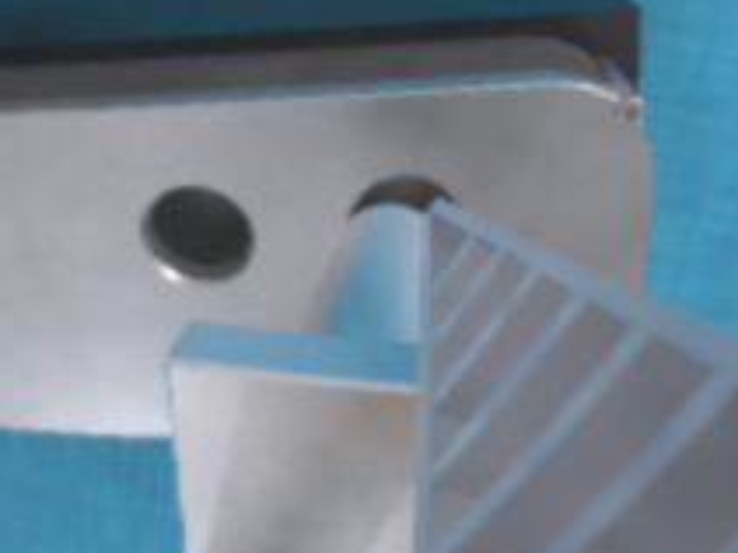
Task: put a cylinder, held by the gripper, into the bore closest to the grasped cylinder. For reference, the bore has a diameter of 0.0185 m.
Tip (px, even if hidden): [392, 251]
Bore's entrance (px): [405, 228]
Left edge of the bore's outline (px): [350, 232]
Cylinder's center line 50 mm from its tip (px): [329, 489]
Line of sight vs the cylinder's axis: 25°
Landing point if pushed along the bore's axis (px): [388, 172]
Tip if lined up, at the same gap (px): [412, 313]

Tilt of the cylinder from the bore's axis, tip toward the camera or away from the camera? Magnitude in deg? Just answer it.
Away, 7°

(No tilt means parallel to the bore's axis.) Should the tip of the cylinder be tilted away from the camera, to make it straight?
No

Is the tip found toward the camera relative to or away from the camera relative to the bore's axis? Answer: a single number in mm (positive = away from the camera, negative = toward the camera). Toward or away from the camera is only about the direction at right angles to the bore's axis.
-11

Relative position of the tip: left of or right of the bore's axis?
Left

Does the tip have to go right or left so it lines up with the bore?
Right
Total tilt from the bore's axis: 10°
